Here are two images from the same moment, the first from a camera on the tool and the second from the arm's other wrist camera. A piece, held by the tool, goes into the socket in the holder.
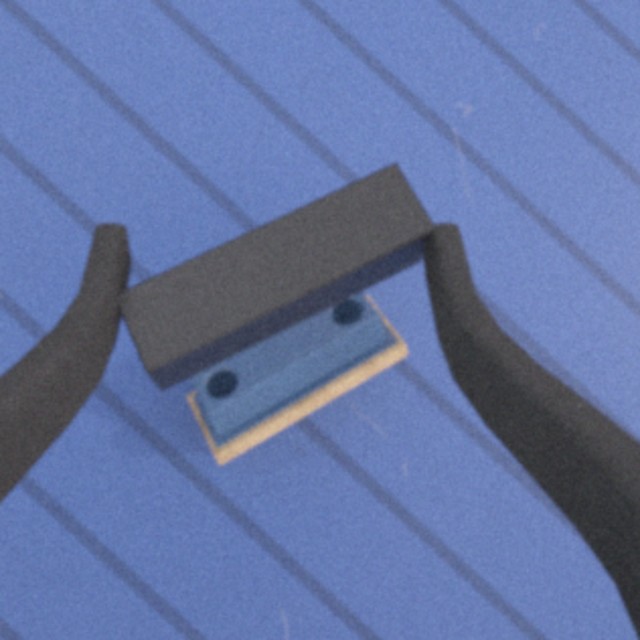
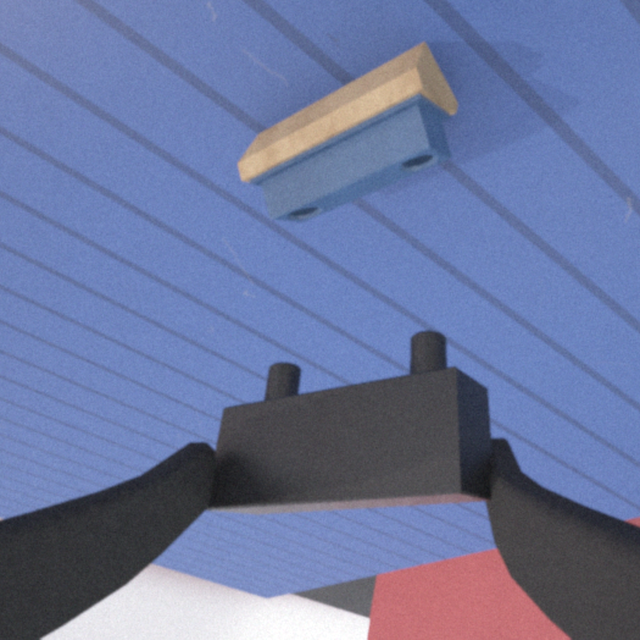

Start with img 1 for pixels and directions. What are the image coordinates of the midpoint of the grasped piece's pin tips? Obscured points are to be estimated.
(277, 305)
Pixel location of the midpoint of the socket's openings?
(284, 345)
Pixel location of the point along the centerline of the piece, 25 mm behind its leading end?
(277, 269)
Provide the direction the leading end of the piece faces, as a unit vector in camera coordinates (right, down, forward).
[0.00, 0.39, 0.92]
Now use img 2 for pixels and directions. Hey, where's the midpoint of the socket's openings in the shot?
(357, 190)
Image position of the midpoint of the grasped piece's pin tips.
(352, 352)
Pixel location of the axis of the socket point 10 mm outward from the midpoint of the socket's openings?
(367, 226)
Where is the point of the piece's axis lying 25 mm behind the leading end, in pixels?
(343, 477)
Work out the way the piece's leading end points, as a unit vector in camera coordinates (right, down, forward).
[-0.01, -0.87, 0.49]
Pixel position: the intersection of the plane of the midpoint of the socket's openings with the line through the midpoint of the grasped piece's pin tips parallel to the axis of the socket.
(307, 177)
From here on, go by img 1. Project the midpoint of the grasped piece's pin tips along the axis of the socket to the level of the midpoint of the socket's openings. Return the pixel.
(319, 406)
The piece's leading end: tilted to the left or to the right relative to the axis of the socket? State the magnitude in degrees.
left, 5°
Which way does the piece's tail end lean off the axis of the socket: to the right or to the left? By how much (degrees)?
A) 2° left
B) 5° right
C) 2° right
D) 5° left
B
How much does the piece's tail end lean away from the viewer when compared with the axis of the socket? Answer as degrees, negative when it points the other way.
-27
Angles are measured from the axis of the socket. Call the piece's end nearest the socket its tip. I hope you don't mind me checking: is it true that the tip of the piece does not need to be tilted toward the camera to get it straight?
No
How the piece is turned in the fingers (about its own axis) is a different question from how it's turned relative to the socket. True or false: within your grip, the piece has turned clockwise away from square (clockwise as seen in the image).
False
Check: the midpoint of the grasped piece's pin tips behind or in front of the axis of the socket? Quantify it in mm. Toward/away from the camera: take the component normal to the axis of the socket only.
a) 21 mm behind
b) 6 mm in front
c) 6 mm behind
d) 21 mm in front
d
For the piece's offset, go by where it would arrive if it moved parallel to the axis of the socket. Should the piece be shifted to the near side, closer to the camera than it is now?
No
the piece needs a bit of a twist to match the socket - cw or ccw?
ccw
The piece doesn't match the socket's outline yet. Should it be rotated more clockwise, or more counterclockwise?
It should be rotated more counterclockwise.
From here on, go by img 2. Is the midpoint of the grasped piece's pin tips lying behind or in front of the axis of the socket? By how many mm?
in front, 18 mm
